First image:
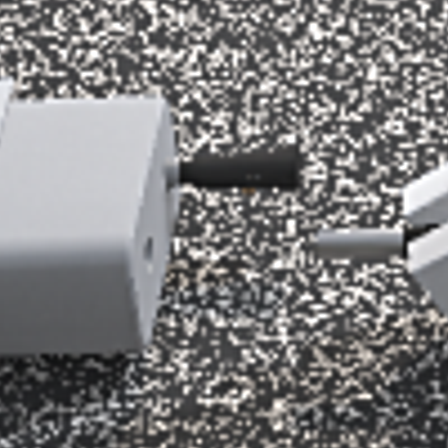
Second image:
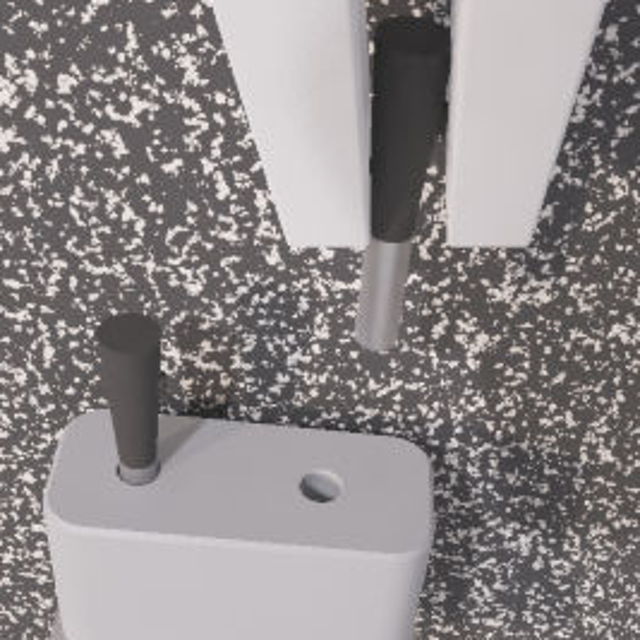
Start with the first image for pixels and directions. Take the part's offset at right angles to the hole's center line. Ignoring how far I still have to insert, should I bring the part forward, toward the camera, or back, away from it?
I should bring it back.
